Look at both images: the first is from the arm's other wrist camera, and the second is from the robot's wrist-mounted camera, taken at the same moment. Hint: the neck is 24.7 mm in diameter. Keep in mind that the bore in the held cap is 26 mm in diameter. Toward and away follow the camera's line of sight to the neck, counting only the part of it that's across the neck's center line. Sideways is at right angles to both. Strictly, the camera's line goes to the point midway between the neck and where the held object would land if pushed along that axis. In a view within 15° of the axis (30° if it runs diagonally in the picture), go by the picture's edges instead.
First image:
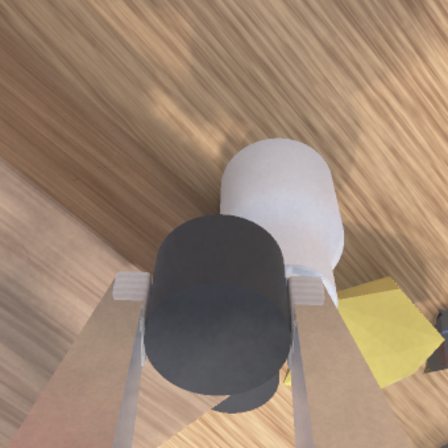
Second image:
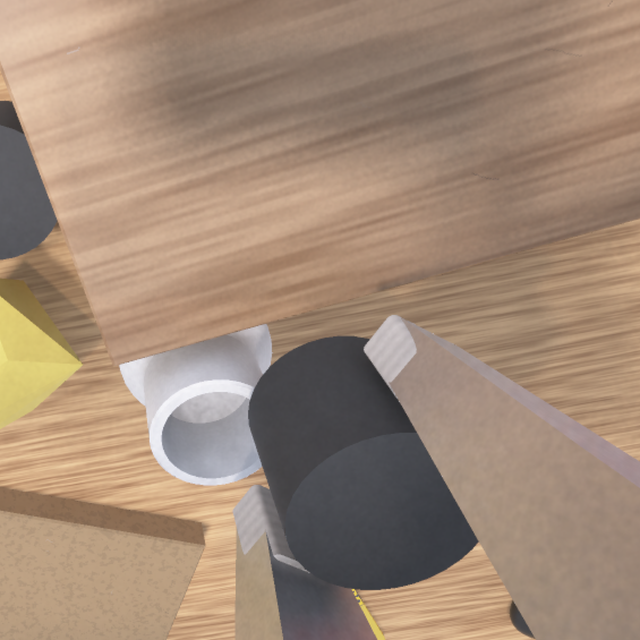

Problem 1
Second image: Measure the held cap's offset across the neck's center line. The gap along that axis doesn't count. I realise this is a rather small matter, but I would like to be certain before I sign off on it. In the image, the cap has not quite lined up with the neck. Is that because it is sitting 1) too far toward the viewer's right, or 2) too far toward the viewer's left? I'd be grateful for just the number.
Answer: 1
